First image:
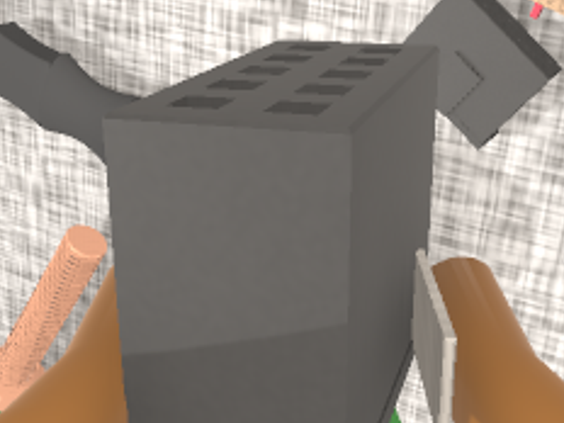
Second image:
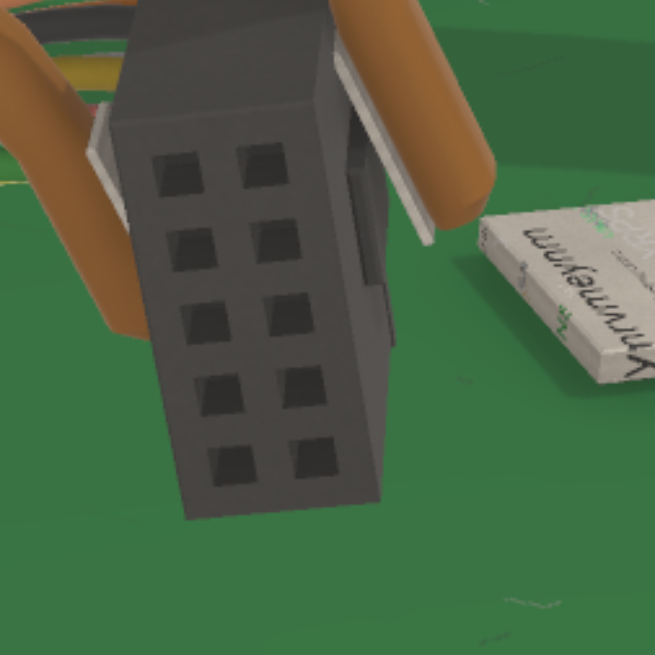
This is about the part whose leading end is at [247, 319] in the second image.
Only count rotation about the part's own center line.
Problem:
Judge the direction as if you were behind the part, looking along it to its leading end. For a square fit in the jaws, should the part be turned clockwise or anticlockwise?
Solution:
clockwise
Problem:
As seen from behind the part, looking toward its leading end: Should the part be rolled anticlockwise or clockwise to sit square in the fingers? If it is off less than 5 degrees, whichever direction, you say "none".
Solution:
clockwise
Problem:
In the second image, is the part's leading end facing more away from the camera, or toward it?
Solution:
toward
